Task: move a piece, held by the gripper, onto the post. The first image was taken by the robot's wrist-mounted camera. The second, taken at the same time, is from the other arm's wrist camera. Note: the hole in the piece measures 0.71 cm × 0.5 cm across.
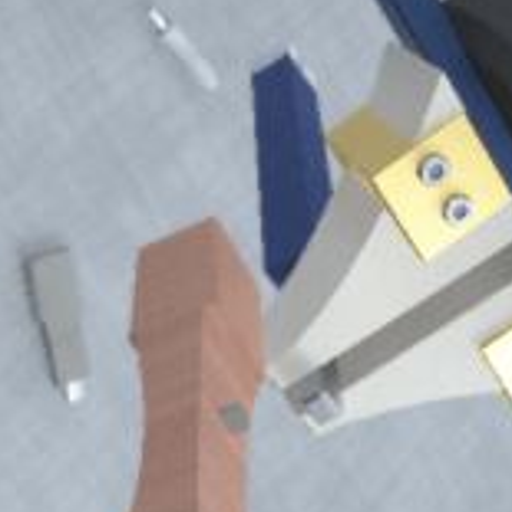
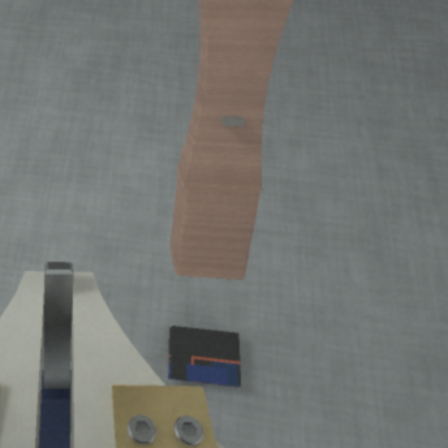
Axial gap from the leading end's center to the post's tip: 1 mm
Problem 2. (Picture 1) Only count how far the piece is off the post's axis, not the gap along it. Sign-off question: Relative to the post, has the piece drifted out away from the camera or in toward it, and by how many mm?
In toward the camera, 29 mm
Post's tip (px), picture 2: (58, 265)
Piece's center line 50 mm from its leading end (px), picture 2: (237, 36)
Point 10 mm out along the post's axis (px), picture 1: (326, 453)
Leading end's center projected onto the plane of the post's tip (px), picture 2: (204, 265)
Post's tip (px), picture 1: (321, 411)
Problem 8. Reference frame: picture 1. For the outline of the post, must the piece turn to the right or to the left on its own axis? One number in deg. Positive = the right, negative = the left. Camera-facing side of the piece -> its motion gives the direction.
-6.7
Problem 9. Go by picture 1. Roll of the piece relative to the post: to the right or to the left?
Right
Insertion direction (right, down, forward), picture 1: [0.01, -0.61, 0.79]
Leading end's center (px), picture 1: (199, 270)
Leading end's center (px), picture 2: (204, 262)
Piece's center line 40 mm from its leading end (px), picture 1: (195, 462)
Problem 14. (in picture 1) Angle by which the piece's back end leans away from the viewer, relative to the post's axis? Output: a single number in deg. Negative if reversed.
0.6
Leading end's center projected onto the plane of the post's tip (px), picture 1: (199, 266)
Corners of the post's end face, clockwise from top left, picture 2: (47, 261), (69, 262), (70, 269), (47, 269)
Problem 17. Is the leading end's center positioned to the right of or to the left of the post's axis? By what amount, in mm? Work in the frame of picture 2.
Right, 33 mm
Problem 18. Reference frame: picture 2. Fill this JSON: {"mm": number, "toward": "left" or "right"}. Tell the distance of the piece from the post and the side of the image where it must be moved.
{"mm": 33, "toward": "left"}
